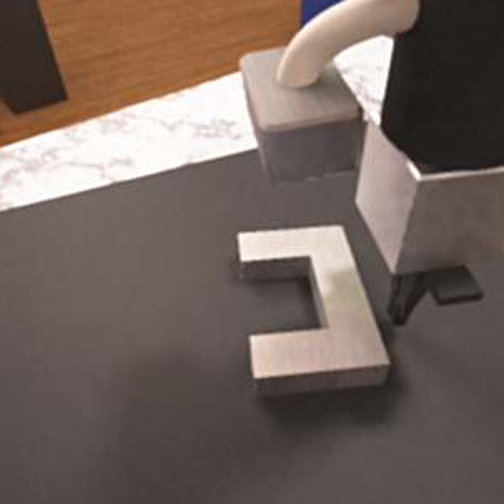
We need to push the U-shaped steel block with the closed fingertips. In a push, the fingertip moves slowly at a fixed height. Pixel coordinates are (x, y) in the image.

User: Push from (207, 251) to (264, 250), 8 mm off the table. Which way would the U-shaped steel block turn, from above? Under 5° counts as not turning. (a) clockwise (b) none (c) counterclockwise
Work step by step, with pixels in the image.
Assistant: In the image, it goes mostly right.
The center of mass is at (314, 300).
The push's line passes above the center of mass.
Pushing right, above the center of mass, turns it clockwise.
Answer: a
